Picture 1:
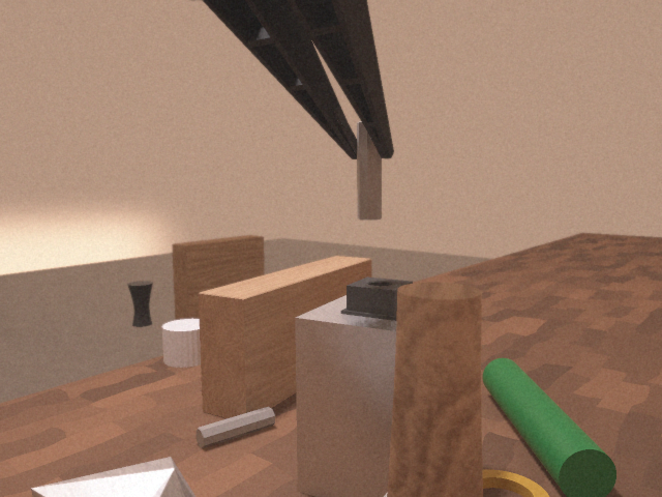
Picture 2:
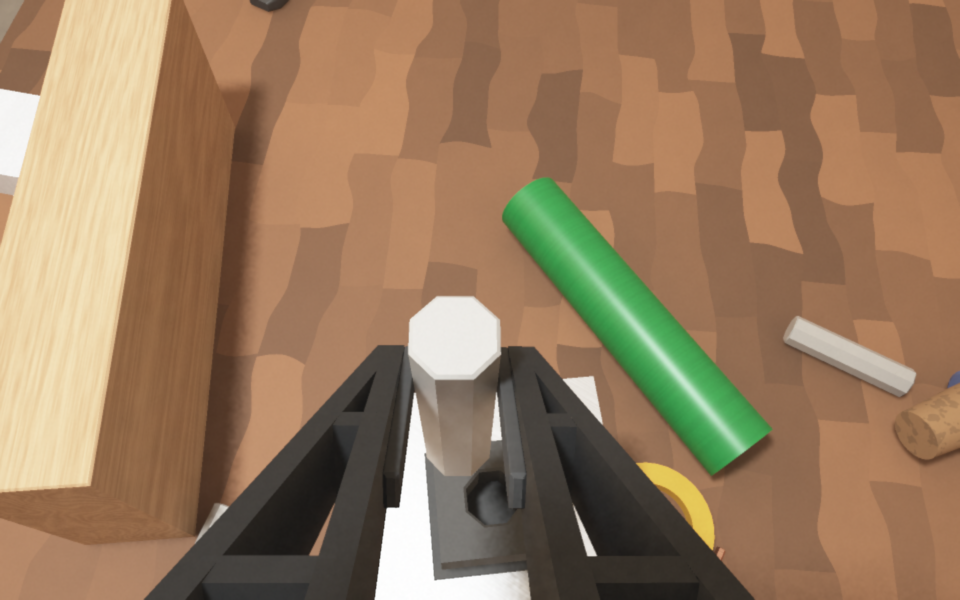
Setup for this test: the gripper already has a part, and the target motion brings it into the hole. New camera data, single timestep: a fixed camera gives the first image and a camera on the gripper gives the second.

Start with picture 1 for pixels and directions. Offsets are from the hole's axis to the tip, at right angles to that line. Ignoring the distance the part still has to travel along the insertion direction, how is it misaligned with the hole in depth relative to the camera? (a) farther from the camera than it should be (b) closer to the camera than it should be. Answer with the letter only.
a

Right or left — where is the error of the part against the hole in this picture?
Left

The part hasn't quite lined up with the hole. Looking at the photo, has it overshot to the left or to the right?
It has overshot to the left.

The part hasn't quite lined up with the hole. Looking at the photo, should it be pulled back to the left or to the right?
It should be pulled back to the right.
